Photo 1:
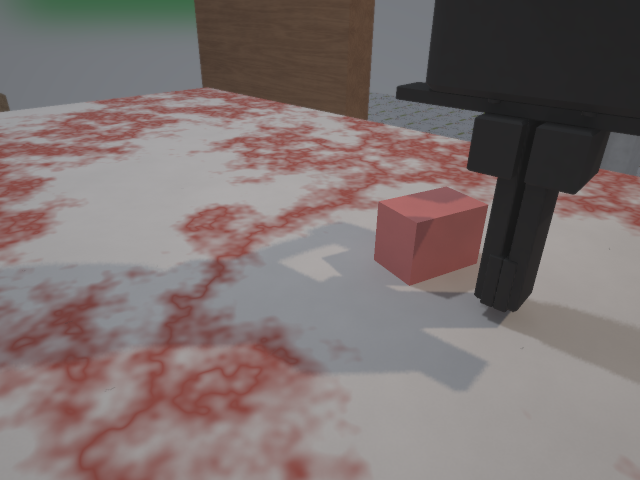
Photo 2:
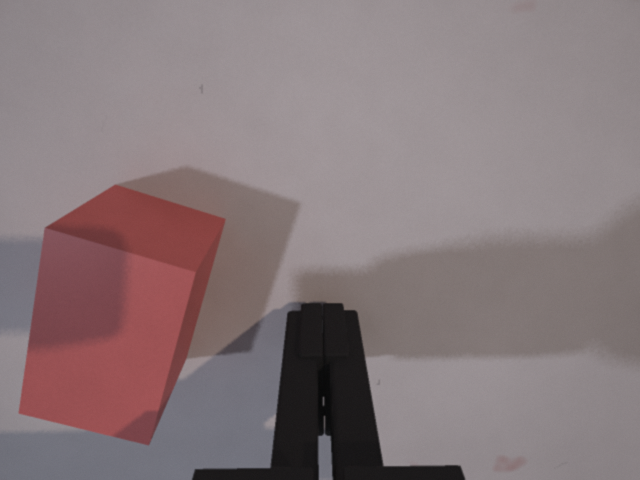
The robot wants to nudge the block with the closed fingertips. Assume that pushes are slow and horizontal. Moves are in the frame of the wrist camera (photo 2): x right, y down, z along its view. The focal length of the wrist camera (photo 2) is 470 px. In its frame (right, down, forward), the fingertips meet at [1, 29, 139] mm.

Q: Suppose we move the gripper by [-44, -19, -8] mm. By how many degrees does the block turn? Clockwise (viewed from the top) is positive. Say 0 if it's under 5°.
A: -19
